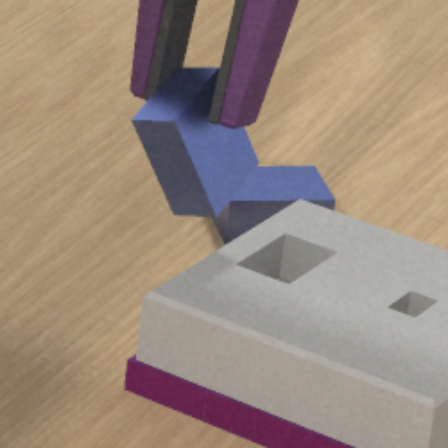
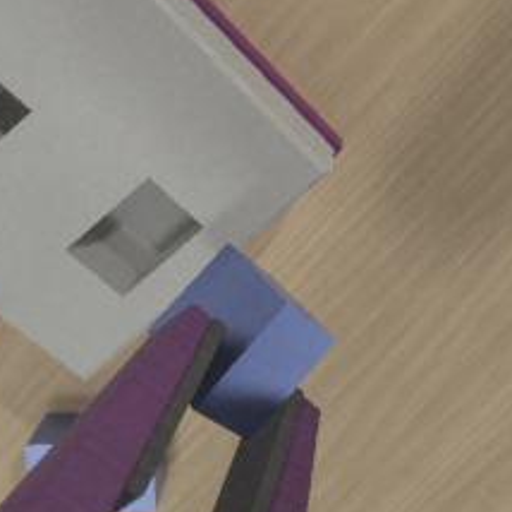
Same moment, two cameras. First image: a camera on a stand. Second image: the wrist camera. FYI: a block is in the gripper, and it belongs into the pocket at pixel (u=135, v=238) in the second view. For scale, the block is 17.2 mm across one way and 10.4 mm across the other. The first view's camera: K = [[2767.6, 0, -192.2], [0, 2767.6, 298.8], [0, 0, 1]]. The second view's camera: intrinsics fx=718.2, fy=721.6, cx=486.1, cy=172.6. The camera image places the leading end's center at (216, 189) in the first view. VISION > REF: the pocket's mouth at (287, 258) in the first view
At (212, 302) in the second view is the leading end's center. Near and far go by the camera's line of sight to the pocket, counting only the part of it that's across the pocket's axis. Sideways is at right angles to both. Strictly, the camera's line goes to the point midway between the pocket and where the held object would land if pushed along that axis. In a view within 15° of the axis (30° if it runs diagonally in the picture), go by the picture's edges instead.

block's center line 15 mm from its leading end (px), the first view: (190, 128)
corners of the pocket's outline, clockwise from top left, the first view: (235, 264), (285, 233), (338, 252), (289, 284)
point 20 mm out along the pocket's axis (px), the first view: (299, 167)
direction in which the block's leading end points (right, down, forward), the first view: [0.41, 0.77, 0.49]
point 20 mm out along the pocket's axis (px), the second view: (96, 293)
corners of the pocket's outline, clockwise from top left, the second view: (65, 250), (148, 177), (204, 227), (122, 297)
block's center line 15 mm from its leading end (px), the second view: (246, 345)
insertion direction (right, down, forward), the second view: [-0.18, -0.31, 0.94]
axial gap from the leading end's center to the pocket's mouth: 13.0 mm
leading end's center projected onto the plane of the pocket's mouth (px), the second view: (226, 267)
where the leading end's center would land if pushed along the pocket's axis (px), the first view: (209, 247)
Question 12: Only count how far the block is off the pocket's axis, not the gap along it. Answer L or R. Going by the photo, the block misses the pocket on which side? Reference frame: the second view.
R
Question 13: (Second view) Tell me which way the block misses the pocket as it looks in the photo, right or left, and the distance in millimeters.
Right, 15.2 millimeters
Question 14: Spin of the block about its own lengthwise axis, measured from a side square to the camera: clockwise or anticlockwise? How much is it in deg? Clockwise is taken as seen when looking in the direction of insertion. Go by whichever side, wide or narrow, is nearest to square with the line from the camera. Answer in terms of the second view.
14° anticlockwise
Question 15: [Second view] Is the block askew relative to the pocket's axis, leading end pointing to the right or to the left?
left
